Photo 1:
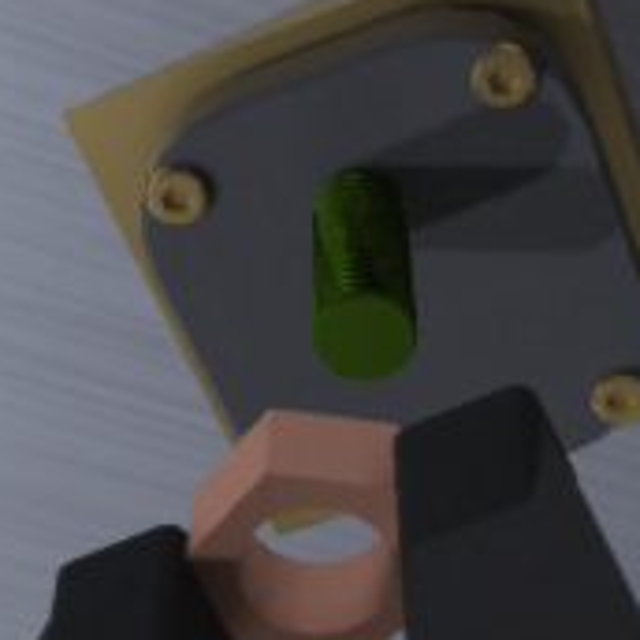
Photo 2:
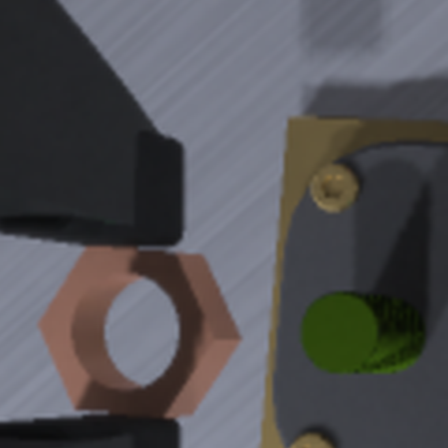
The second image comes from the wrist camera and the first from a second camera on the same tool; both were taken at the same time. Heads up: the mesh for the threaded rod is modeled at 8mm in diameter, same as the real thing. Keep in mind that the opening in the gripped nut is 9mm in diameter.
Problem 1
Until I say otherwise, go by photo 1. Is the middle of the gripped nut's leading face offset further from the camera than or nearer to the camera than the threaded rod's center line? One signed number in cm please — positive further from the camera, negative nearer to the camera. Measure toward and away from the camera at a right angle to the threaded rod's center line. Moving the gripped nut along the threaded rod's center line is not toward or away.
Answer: -0.67

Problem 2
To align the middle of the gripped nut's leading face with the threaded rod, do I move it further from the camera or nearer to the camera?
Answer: Further

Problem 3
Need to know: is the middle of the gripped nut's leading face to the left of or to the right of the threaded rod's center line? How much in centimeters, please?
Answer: 0.34 cm left

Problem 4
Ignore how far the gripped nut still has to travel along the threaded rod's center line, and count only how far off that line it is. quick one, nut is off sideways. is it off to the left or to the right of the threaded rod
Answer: to the left
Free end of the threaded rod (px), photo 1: (365, 339)
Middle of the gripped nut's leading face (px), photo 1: (318, 502)
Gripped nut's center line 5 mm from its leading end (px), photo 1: (316, 553)
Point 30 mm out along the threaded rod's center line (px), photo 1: (376, 594)
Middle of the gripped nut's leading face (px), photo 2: (156, 331)
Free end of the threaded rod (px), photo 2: (339, 332)
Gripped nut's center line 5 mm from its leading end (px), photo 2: (133, 331)
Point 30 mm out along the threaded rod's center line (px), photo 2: (242, 328)
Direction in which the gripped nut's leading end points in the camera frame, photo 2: [0.37, 0.00, 0.93]
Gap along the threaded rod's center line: 2.94 cm
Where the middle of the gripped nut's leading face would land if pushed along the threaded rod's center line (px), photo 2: (262, 335)
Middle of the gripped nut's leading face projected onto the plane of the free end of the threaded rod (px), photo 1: (317, 262)
